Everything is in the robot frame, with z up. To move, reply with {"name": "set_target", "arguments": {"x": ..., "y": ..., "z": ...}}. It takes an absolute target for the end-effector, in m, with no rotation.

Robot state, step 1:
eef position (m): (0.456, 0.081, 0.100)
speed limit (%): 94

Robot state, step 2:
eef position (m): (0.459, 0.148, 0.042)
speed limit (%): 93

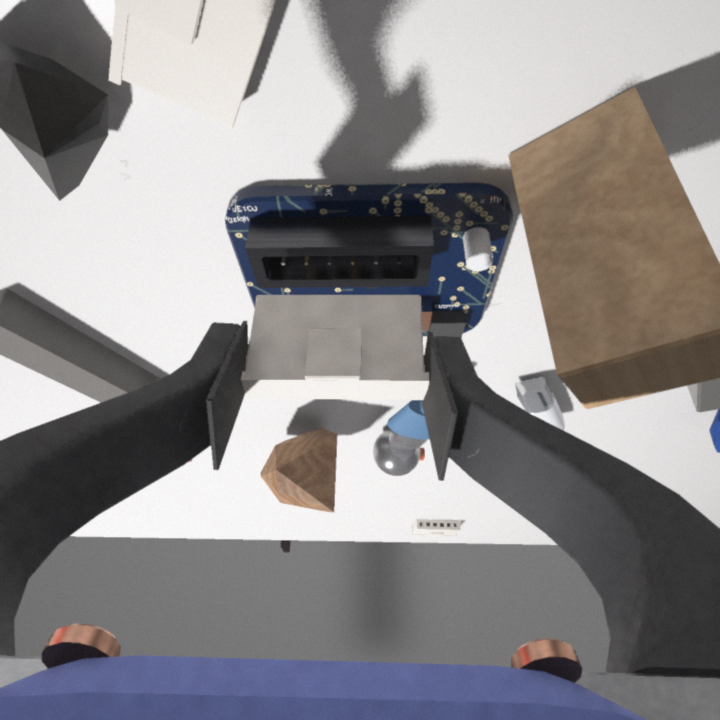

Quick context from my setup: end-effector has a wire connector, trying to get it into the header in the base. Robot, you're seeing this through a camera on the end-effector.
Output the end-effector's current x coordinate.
0.459 m

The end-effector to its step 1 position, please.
{"name": "set_target", "arguments": {"x": 0.456, "y": 0.081, "z": 0.100}}
